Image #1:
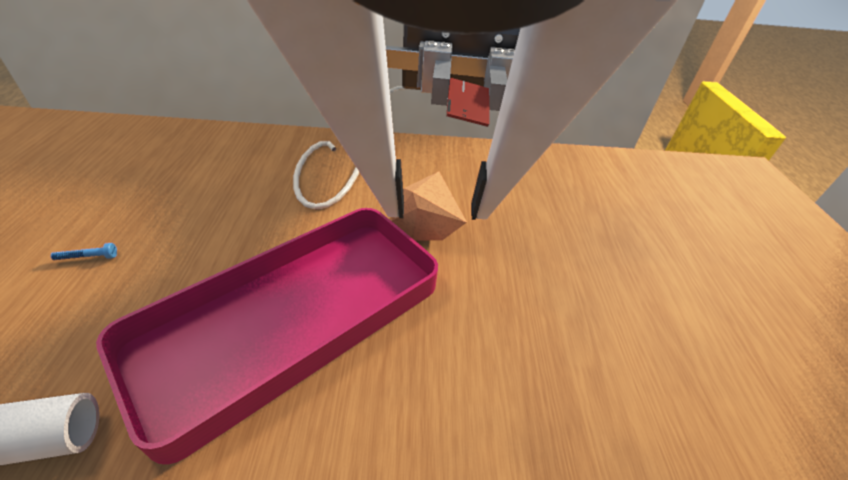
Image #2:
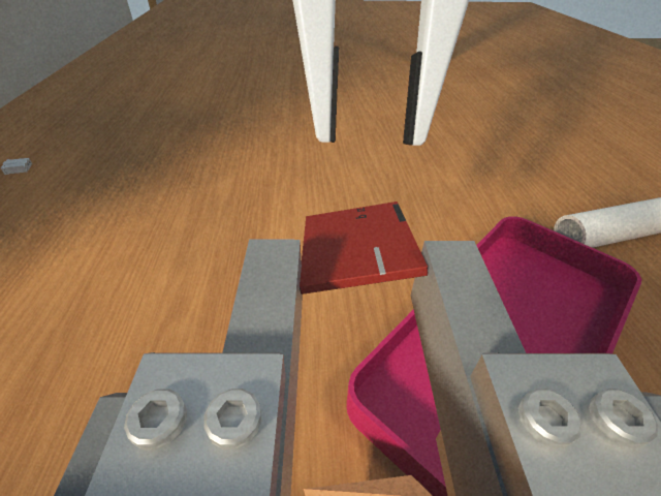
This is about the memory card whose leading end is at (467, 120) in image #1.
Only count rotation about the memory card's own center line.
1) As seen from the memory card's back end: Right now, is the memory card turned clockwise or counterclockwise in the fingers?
Counterclockwise
